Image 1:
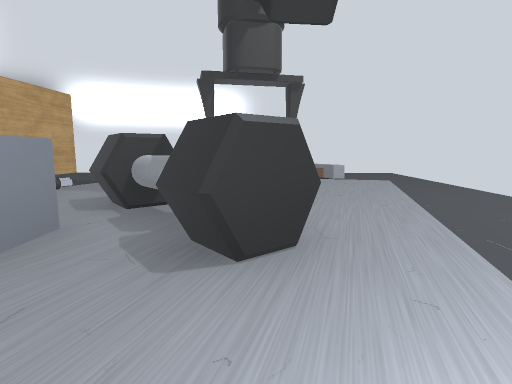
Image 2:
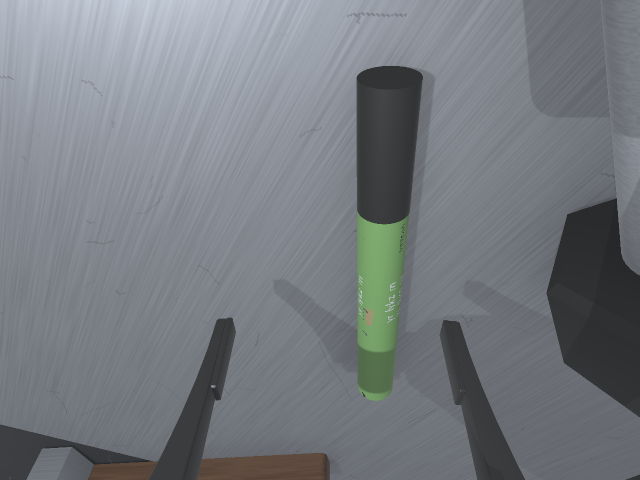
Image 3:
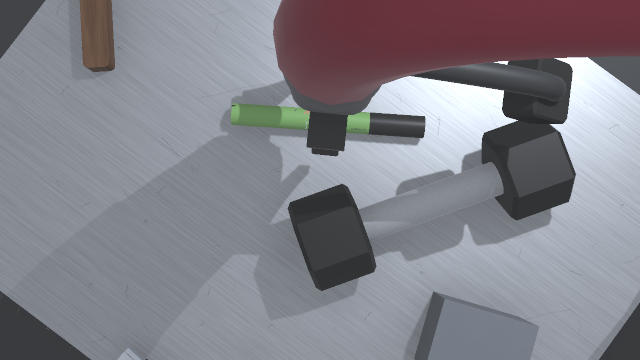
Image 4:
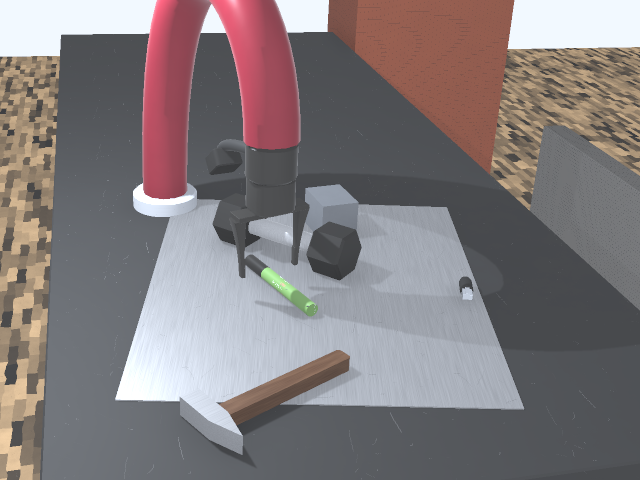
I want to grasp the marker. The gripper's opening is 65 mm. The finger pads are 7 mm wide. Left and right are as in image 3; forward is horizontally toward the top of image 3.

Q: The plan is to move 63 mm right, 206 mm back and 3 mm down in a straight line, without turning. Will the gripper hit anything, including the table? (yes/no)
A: yes
